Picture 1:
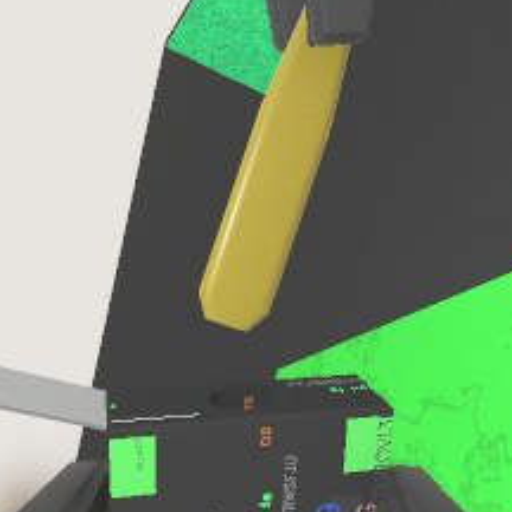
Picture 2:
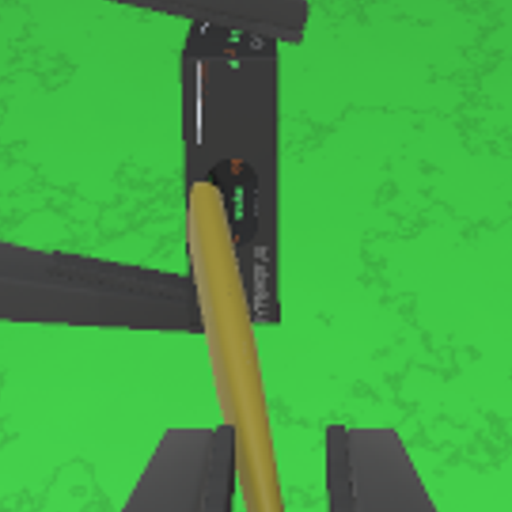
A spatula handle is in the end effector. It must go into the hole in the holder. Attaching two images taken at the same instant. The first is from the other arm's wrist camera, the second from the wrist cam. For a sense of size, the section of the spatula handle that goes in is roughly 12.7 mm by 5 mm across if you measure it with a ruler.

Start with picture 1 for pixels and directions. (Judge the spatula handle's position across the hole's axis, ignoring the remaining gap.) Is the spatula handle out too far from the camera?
No
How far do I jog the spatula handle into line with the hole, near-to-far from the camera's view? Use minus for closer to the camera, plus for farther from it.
+6.3 mm
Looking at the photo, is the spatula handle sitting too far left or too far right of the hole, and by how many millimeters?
Too far left, 5.3 mm
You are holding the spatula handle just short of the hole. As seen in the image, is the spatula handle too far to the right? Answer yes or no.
No
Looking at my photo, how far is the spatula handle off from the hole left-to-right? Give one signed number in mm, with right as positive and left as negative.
-5.3 mm
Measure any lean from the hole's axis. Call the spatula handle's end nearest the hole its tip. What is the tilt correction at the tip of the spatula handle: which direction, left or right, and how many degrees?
Right, 17.1°
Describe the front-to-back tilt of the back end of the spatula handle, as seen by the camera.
Leaning away from the camera
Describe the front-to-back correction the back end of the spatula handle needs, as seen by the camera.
Leaning toward the camera
